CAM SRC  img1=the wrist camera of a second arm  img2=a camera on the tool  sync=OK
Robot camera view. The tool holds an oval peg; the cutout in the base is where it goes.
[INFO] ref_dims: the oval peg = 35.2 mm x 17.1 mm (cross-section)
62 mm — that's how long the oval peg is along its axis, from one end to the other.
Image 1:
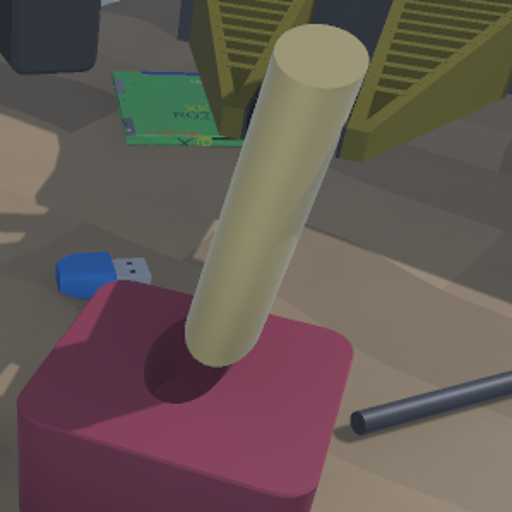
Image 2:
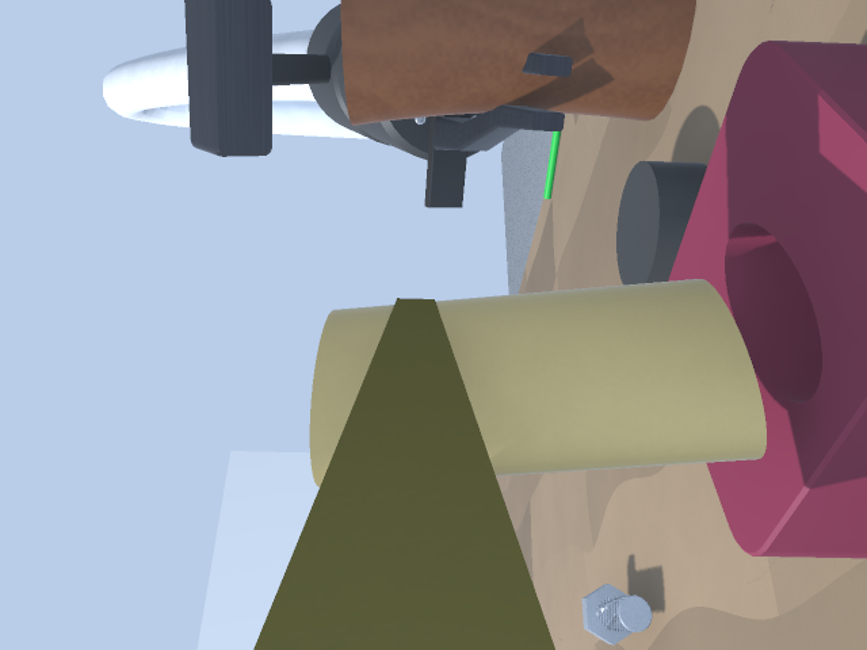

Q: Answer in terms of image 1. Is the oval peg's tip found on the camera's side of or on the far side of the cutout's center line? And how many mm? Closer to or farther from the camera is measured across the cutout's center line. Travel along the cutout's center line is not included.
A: 5.6 mm to the far side
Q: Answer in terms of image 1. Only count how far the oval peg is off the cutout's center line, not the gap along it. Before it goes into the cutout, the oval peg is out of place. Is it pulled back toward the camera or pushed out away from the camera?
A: Pushed out
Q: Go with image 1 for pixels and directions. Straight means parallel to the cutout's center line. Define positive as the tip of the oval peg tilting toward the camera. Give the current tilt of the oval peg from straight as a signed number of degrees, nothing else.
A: -2
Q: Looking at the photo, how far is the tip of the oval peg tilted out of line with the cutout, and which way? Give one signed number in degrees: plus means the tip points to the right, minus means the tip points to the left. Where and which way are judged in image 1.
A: -8°
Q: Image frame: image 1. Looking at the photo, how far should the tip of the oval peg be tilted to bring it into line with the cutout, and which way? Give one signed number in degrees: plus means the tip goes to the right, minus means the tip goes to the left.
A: 8°
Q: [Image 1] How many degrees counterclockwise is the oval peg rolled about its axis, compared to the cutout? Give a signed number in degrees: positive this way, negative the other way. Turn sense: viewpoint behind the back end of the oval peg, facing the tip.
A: 1
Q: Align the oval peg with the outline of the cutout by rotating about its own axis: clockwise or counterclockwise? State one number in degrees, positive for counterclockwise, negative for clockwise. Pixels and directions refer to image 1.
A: -1
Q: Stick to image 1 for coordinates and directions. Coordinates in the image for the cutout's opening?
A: [189, 356]
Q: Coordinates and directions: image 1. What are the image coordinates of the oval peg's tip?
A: [225, 322]
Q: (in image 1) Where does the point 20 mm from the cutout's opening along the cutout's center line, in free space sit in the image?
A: [200, 282]
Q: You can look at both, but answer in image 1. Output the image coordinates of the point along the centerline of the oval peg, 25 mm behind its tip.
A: [258, 229]
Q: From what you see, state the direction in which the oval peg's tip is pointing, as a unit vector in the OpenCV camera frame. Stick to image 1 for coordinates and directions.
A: [-0.18, 0.71, 0.68]
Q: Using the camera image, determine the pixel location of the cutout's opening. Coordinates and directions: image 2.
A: [766, 305]
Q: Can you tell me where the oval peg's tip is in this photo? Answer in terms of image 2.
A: [724, 360]
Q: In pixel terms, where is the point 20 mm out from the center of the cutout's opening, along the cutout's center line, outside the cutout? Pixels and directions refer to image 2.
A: [640, 301]
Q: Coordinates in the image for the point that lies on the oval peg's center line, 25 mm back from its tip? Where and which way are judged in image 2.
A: [561, 373]
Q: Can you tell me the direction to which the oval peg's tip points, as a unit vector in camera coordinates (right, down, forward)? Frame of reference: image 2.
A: [0.99, -0.08, -0.08]
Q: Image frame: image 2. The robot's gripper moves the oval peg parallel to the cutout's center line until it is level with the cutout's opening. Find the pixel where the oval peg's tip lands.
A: [768, 362]
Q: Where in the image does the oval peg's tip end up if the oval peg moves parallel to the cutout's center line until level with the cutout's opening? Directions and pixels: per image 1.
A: [220, 346]
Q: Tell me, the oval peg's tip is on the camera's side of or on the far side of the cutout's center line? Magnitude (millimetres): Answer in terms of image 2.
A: 1.2 mm to the camera's side
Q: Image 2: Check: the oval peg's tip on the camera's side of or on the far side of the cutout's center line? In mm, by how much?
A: 1.2 mm to the camera's side
